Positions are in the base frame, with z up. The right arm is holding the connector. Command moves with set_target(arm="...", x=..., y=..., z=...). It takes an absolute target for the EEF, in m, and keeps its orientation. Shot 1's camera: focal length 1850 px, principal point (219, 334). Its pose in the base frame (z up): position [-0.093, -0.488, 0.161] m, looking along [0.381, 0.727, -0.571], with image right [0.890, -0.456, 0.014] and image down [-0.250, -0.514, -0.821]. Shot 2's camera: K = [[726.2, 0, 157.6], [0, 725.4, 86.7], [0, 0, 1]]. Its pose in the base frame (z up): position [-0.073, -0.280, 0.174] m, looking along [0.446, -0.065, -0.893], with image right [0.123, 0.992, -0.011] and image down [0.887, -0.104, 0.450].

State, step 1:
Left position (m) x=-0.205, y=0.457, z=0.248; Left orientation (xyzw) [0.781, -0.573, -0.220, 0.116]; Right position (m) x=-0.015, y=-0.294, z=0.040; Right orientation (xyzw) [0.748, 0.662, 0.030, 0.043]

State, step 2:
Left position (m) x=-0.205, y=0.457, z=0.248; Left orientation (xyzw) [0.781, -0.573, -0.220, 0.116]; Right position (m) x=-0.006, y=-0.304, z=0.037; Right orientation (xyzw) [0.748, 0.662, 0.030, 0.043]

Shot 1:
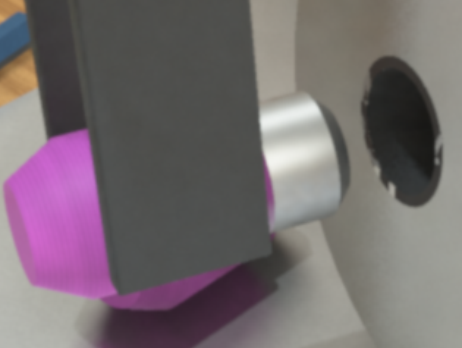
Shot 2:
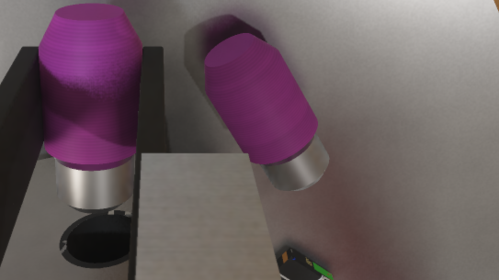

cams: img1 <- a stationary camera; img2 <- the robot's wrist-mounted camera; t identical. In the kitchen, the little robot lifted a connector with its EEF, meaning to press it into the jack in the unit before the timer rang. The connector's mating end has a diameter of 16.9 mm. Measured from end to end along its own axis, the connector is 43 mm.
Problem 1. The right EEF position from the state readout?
x=-0.006, y=-0.304, z=0.037
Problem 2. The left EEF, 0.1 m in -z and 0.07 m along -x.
set_target(arm="left", x=-0.275, y=0.457, z=0.148)
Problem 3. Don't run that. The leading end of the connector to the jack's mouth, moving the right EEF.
set_target(arm="right", x=0.005, y=-0.304, z=0.037)
